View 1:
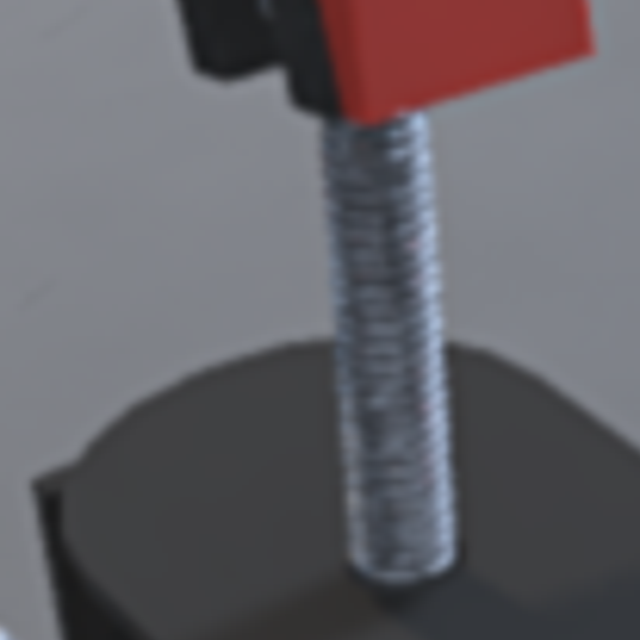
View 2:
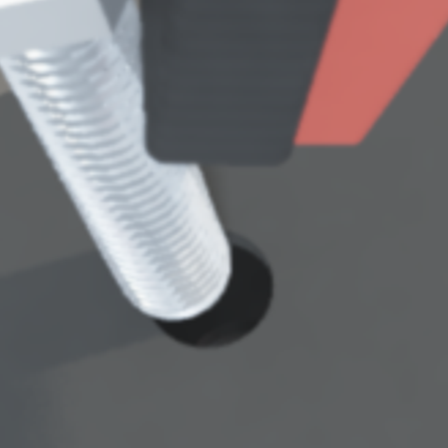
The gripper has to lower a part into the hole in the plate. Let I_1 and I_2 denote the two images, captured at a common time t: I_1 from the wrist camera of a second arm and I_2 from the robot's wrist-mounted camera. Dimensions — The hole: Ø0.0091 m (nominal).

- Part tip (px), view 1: (403, 554)
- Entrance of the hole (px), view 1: (404, 559)
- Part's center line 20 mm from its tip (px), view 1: (387, 323)
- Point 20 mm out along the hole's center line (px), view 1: (376, 335)
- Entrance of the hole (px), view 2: (208, 287)
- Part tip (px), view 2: (174, 267)
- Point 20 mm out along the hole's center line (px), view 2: (158, 158)
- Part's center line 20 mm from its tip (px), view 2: (121, 151)
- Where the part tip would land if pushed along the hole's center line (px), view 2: (179, 278)
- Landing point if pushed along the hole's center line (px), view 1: (405, 576)
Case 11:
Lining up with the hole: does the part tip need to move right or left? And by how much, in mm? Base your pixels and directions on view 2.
1.7 mm right
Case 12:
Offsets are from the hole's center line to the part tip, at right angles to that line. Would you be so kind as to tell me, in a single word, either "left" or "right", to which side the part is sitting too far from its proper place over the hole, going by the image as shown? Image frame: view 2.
left
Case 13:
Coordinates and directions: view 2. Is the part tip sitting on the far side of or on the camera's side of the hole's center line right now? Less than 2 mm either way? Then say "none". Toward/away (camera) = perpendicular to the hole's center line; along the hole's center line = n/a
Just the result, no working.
none
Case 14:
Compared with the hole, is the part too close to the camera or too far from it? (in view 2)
Too far
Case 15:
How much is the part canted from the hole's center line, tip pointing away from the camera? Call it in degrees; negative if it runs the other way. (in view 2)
+3
